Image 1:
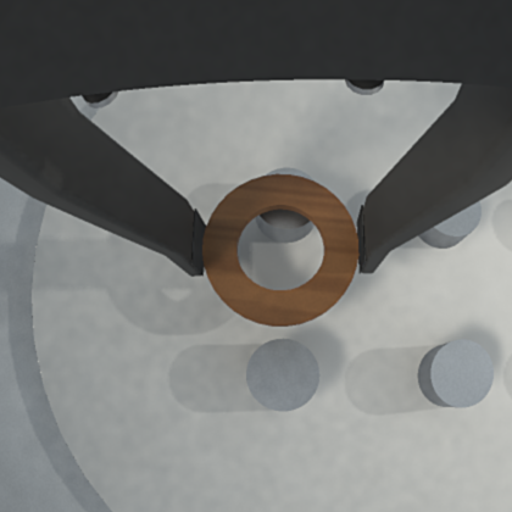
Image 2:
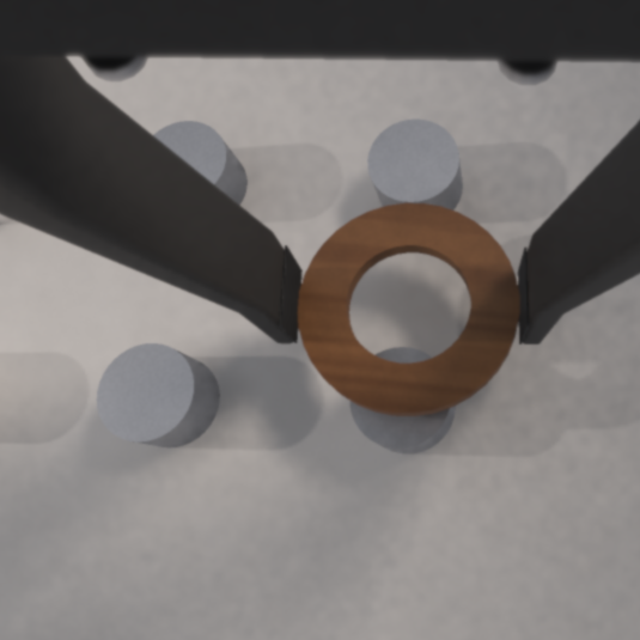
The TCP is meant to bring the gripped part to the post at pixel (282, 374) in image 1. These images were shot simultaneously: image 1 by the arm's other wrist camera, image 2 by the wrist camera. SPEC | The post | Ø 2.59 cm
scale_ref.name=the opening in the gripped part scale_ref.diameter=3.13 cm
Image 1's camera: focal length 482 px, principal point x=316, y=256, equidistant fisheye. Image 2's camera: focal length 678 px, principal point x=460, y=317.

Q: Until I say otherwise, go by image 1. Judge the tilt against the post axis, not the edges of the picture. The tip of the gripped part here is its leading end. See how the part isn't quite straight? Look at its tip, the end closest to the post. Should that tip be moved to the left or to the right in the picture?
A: Left
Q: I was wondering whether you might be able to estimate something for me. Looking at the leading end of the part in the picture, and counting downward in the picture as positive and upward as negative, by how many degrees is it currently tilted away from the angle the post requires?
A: -2.6°
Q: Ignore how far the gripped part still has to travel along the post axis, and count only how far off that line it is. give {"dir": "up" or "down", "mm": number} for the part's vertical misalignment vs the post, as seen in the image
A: {"dir": "up", "mm": 44.6}
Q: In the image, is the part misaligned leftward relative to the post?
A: Yes
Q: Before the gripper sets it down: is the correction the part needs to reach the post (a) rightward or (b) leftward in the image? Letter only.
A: a
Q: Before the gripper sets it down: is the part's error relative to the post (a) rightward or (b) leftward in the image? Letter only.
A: b
